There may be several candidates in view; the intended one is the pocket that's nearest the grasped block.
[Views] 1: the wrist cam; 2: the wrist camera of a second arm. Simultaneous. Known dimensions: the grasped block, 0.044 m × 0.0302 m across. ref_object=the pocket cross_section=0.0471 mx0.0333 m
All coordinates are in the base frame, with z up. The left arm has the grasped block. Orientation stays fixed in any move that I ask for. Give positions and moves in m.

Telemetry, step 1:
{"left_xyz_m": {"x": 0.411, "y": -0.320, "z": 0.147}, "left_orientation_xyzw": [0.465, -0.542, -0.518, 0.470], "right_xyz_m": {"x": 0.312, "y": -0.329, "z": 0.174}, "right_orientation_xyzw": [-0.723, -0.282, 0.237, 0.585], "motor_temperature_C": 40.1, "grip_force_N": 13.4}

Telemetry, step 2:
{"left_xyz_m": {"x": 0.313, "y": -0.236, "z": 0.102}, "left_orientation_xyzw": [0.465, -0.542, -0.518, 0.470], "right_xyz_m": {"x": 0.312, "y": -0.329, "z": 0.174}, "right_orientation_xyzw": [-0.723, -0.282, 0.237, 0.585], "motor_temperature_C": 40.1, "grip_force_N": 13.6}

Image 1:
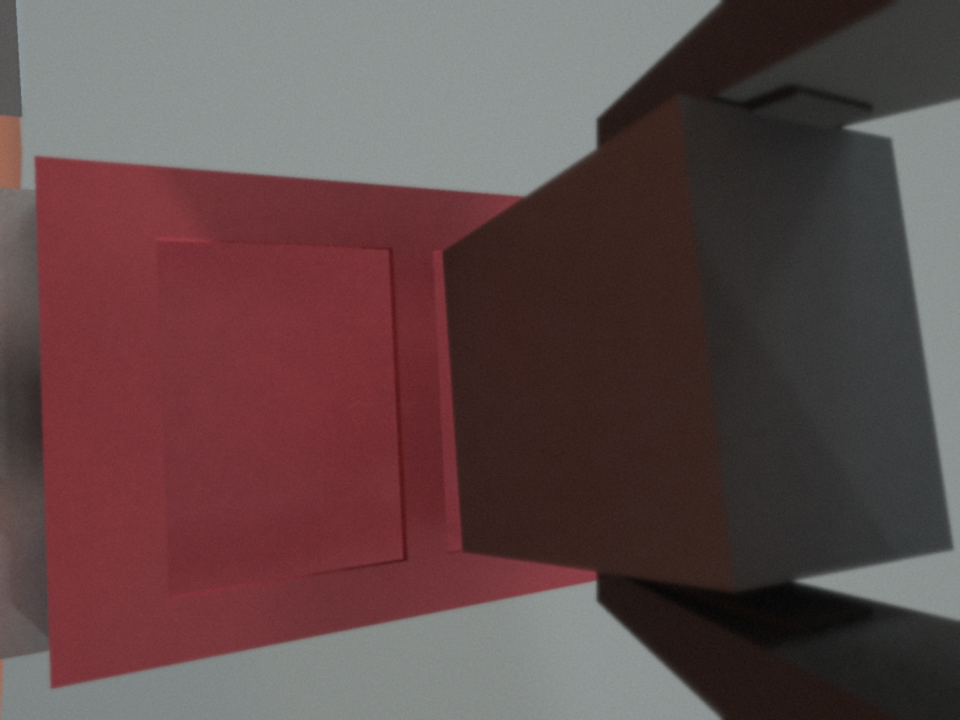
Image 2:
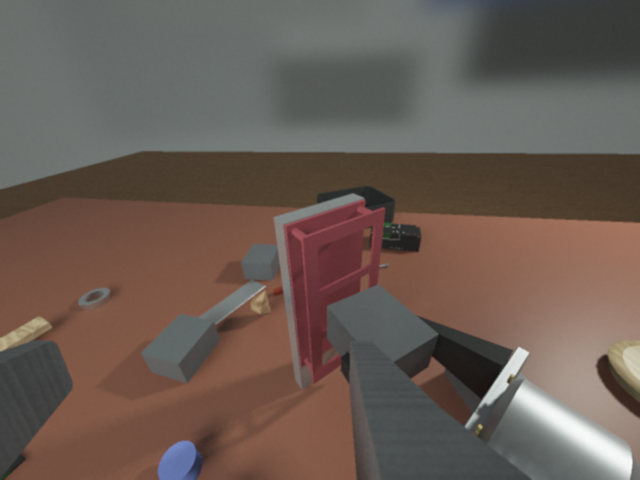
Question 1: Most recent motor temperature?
40.1 C

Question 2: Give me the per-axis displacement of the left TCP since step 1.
{"x": -0.098, "y": 0.084, "z": -0.045}
